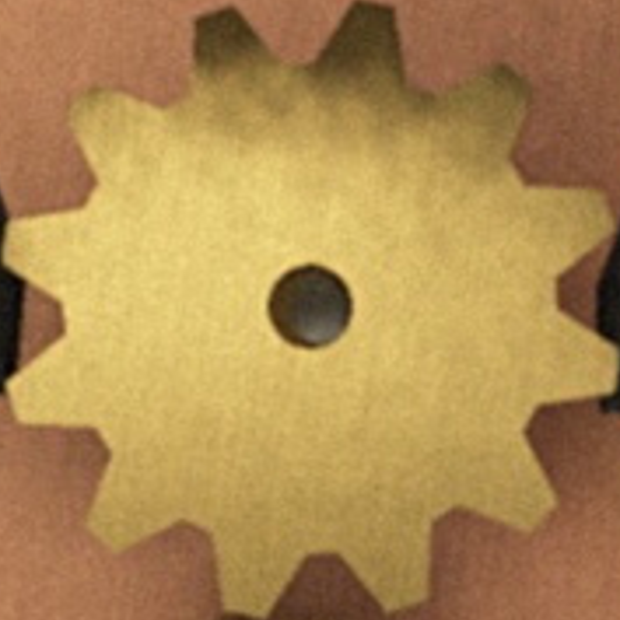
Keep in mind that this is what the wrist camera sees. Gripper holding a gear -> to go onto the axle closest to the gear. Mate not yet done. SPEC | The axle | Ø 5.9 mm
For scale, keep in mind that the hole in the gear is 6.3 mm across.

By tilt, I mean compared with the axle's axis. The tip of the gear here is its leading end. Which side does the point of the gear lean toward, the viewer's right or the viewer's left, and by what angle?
The viewer's left, 4.8°
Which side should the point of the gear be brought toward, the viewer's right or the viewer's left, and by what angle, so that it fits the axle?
The viewer's right, 4.8°
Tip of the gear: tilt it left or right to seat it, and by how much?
Right by 4.8°
